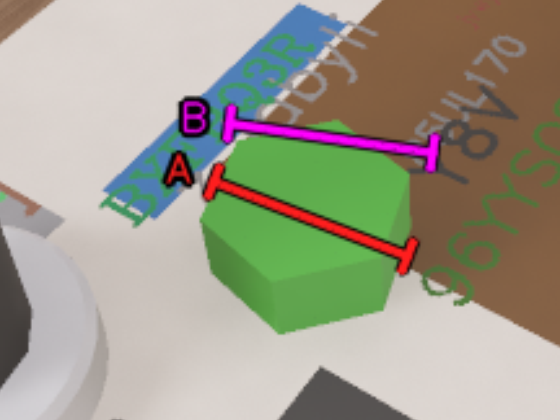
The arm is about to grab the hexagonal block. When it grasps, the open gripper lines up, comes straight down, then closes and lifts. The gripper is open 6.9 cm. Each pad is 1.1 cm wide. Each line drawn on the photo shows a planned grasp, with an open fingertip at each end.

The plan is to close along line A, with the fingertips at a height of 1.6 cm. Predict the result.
It's held firmly, and lifts cleanly.
